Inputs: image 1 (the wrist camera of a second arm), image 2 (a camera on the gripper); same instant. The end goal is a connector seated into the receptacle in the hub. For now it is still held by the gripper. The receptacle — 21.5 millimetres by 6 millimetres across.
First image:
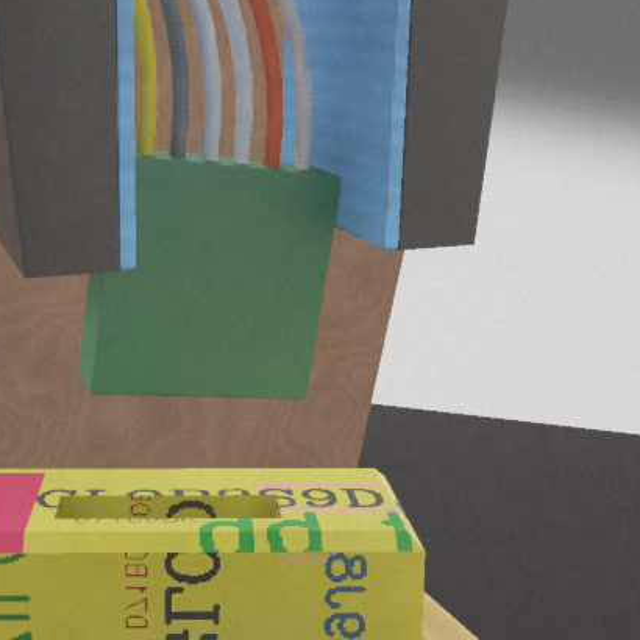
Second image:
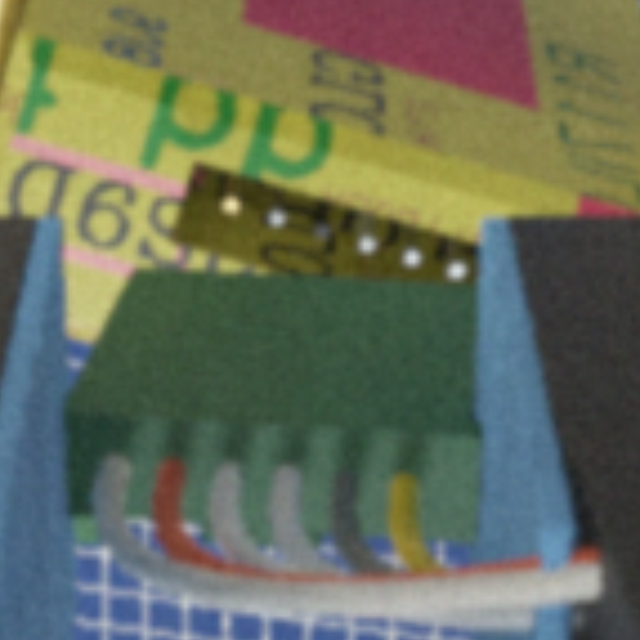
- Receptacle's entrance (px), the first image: (168, 506)
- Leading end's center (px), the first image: (192, 387)
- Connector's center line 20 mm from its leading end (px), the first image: (222, 178)
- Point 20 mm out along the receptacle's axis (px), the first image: (168, 303)
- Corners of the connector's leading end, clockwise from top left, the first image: (77, 374), (284, 381), (305, 400), (90, 395)
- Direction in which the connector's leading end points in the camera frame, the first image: [-0.13, 0.97, 0.21]
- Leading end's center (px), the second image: (311, 317)
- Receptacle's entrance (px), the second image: (344, 249)
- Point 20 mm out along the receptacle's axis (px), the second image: (343, 407)
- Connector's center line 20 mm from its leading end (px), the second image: (263, 464)
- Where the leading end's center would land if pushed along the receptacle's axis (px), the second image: (313, 227)
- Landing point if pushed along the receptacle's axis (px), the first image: (192, 509)
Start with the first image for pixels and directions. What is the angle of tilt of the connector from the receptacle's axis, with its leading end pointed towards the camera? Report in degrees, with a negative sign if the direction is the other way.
-3
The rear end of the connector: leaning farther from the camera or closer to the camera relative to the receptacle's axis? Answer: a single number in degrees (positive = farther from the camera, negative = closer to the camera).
-3
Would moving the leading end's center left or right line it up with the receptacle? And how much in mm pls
Left, 2.3 mm
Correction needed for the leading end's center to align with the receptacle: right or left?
Left
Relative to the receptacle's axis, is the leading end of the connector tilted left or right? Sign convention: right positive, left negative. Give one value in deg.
-8
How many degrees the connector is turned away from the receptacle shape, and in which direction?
17° counterclockwise
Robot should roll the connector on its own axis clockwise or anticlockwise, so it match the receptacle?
clockwise
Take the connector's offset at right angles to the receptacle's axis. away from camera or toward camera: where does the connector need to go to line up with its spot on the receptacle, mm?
away from camera, 0.8 mm
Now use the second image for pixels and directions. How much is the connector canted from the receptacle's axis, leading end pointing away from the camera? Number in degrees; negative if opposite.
5
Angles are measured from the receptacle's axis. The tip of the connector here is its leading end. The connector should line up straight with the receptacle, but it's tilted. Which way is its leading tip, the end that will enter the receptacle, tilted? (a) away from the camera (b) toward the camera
a
